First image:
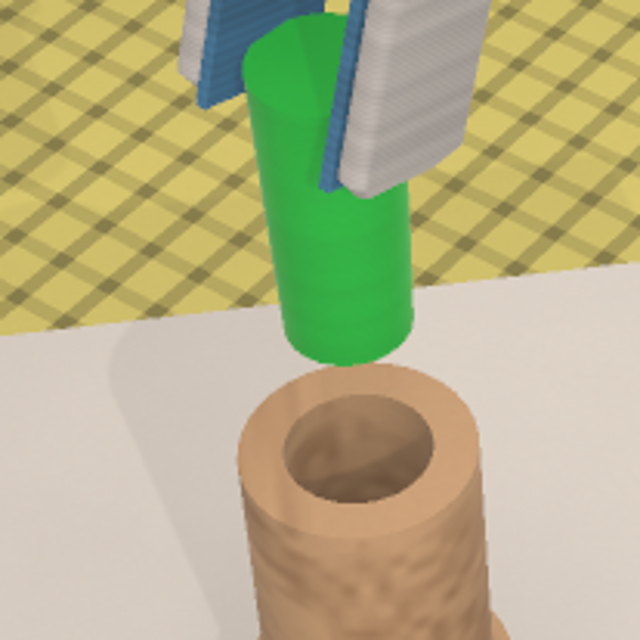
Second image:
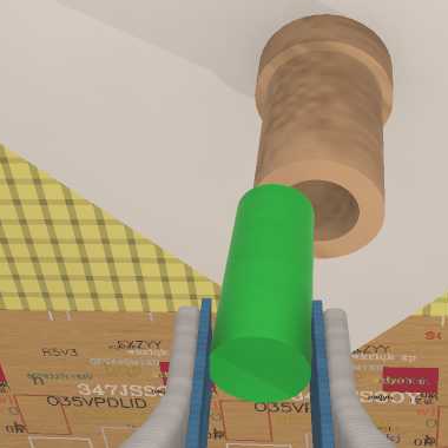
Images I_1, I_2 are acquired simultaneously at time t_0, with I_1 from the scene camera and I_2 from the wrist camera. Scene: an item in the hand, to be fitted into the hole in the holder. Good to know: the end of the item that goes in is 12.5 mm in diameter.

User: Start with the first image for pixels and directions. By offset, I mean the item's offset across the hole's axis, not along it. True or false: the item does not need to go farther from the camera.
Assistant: True
